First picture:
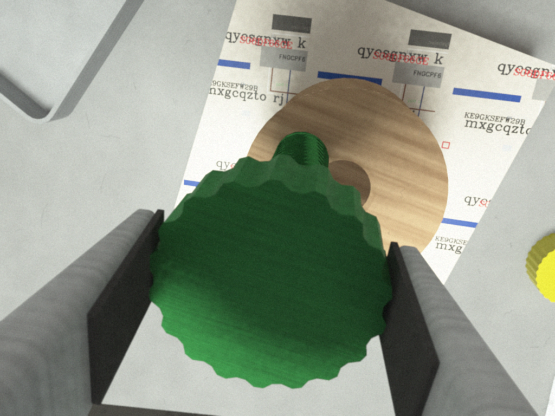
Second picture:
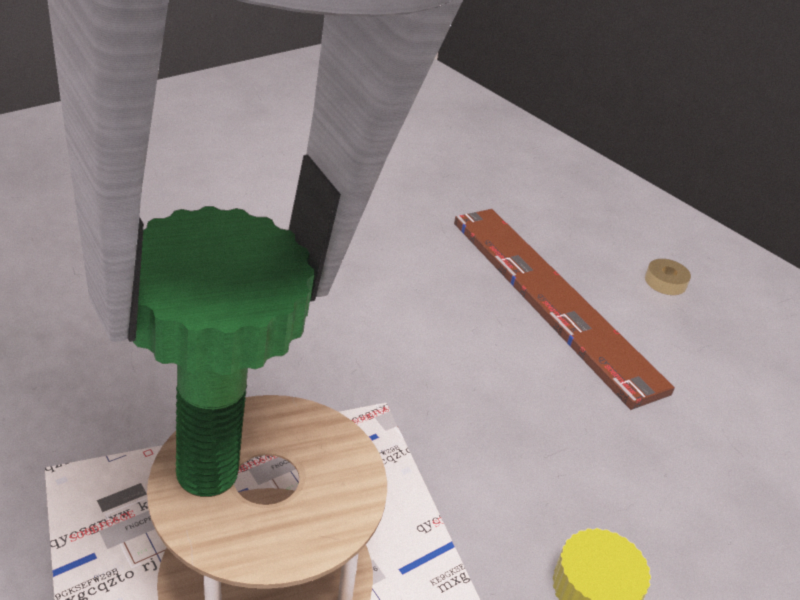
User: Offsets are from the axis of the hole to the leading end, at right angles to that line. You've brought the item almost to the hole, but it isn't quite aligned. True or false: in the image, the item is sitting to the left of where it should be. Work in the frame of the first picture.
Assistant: True

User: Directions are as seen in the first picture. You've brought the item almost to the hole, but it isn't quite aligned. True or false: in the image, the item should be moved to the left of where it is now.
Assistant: False

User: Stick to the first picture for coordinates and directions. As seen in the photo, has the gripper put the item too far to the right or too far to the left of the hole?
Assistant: It has put it too far to the left.

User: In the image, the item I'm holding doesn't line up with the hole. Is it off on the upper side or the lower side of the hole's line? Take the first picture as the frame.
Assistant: upper

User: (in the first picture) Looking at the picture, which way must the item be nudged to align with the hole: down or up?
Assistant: Down

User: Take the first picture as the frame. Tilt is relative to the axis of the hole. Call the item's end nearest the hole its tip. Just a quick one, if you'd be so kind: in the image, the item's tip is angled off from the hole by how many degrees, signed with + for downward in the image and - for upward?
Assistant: -5.2°
